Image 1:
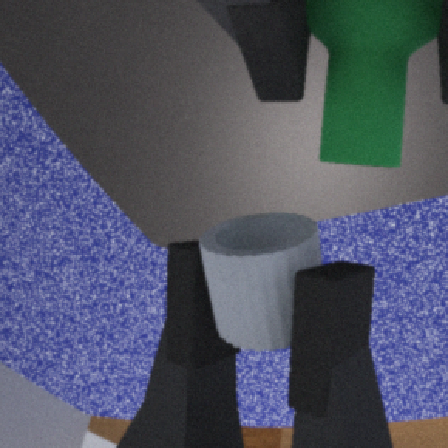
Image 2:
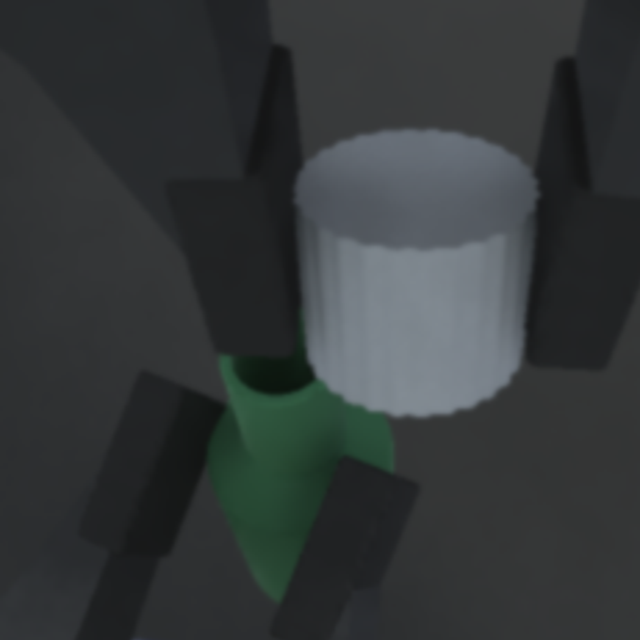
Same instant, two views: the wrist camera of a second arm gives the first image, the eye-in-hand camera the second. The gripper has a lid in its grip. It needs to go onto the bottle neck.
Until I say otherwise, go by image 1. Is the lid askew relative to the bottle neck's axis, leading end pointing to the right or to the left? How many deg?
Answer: 10 deg left
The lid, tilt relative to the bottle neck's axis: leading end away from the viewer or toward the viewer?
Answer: Toward
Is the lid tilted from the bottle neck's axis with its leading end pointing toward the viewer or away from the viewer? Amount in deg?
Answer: 14 deg toward
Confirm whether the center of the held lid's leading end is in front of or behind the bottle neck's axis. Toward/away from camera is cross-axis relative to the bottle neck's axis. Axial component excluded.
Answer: Behind
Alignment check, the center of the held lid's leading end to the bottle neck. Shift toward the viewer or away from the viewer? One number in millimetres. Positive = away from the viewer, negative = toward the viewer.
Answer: -2.5
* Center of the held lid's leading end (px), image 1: (258, 232)
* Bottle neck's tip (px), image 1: (359, 164)
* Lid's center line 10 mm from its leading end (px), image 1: (266, 282)
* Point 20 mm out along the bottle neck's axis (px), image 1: (350, 279)
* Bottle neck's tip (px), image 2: (279, 352)
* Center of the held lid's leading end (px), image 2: (414, 341)
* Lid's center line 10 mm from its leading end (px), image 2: (415, 258)
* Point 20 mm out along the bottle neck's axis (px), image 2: (257, 244)
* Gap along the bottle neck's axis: 13.3 mm
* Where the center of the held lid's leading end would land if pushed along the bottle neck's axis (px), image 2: (411, 405)
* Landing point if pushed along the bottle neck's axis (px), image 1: (264, 157)
